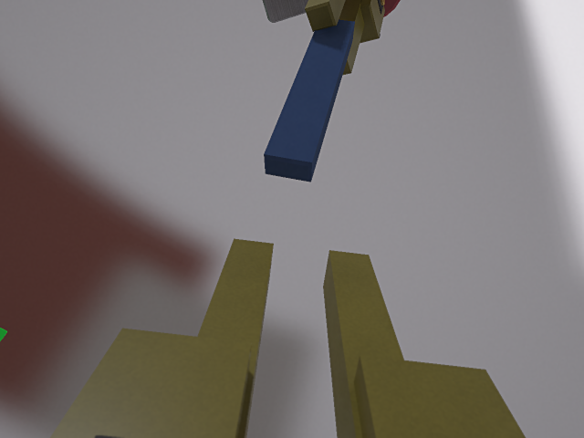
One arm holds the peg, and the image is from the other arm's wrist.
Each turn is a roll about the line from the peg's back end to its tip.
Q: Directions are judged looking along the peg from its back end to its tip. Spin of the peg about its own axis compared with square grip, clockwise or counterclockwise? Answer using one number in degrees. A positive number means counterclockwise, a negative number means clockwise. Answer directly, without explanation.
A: 22
